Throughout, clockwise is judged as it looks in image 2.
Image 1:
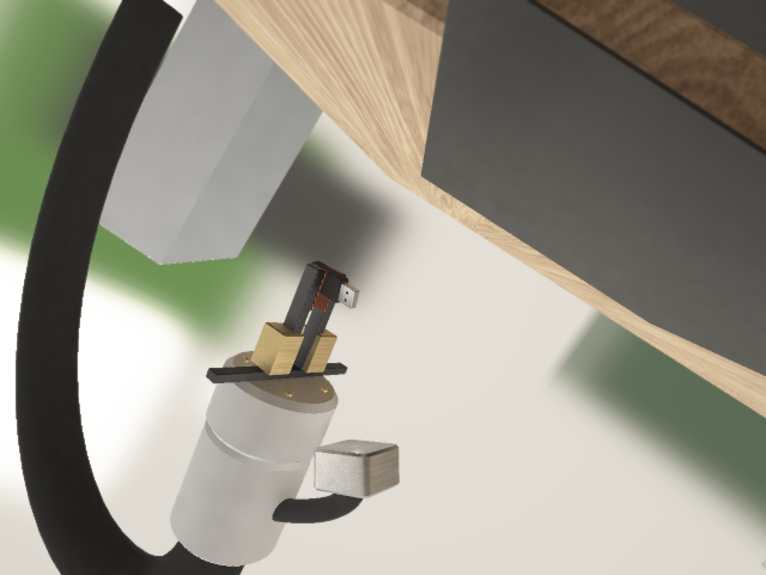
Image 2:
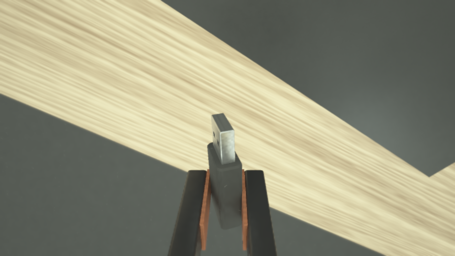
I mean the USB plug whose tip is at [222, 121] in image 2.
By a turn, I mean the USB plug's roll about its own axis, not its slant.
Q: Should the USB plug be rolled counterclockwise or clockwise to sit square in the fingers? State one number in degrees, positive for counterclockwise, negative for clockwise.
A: -17
